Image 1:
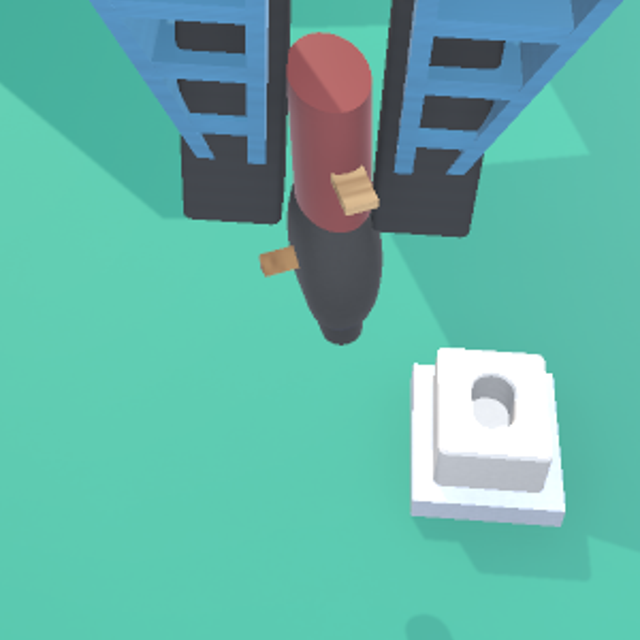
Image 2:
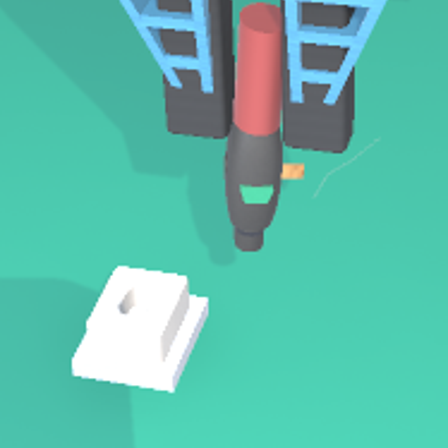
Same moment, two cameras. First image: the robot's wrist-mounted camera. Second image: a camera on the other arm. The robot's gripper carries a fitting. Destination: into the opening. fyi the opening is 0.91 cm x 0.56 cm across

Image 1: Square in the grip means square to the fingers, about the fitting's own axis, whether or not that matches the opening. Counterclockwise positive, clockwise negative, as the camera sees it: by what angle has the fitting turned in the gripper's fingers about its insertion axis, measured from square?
21.1°

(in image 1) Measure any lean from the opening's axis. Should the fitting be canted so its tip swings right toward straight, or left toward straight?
Left

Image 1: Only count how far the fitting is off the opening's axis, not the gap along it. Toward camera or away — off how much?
4.5 mm toward the camera.

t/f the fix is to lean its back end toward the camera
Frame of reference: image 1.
false

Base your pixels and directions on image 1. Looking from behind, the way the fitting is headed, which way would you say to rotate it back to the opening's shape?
Clockwise.

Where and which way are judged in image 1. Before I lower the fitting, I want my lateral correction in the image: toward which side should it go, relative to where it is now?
The right.
